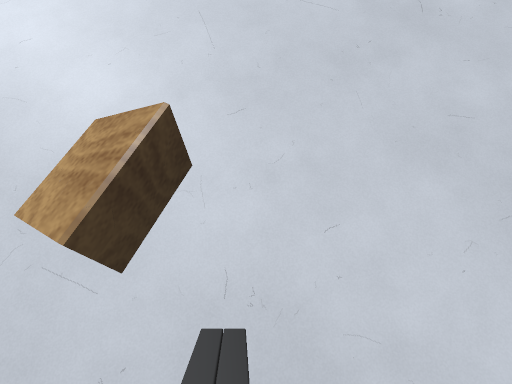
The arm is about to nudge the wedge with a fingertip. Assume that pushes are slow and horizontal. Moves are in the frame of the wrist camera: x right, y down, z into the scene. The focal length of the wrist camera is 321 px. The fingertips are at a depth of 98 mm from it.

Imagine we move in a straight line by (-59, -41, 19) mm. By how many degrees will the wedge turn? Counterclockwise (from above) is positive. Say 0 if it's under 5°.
-49

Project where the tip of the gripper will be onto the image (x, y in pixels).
(67, 218)

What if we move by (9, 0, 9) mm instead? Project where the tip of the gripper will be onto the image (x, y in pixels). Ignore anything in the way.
(254, 343)

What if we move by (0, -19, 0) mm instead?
(224, 294)

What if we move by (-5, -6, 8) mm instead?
(211, 328)
